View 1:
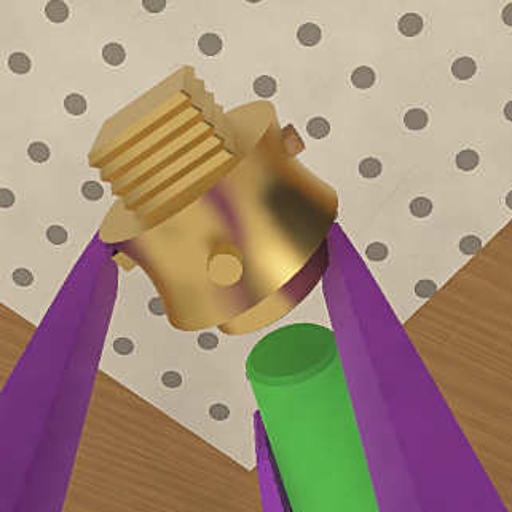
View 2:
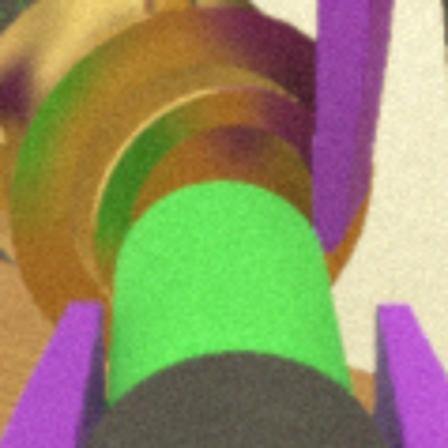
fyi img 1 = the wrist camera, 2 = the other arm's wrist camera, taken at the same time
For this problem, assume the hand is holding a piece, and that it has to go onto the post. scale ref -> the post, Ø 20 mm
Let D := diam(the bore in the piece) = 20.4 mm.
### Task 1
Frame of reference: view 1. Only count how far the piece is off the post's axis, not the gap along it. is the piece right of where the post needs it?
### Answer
yes
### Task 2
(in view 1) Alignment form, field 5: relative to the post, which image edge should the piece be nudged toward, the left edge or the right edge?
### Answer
Left edge
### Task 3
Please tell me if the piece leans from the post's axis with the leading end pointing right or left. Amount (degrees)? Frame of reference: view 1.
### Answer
19 degrees right
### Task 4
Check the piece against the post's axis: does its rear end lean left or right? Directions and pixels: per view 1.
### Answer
left
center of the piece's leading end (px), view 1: [274, 281]
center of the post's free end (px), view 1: [290, 348]
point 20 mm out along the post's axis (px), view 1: [263, 262]
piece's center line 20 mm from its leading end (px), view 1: [216, 205]
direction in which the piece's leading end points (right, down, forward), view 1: [0.57, 0.79, 0.22]
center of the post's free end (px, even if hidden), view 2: [220, 276]
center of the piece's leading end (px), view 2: [225, 220]
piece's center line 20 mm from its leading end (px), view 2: [163, 158]
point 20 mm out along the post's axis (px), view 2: [215, 201]
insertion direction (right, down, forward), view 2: [0.04, 0.22, -0.97]
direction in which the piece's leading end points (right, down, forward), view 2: [0.36, 0.21, -0.91]
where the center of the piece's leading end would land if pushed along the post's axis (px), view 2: [230, 279]
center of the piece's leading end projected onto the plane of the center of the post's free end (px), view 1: [294, 346]
